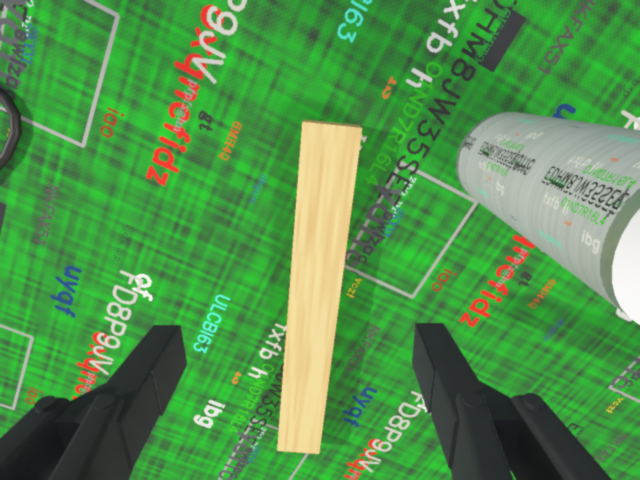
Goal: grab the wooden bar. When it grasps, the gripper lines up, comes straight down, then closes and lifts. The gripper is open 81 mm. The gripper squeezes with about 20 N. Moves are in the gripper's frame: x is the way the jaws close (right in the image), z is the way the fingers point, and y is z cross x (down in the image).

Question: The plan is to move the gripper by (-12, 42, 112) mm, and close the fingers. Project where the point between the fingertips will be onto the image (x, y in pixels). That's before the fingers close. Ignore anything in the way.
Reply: (292, 291)

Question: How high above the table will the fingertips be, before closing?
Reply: 3 mm

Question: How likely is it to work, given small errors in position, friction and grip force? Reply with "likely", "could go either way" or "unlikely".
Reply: likely

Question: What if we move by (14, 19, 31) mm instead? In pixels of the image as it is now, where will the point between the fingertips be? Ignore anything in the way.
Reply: (335, 335)

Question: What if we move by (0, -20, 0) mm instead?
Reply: (296, 294)

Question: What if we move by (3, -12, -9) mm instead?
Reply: (303, 330)

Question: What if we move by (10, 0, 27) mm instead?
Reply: (326, 303)

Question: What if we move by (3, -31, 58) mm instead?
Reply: (310, 210)

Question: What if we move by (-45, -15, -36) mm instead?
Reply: (113, 381)

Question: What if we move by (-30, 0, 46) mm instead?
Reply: (239, 283)

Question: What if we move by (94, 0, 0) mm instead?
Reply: (565, 342)
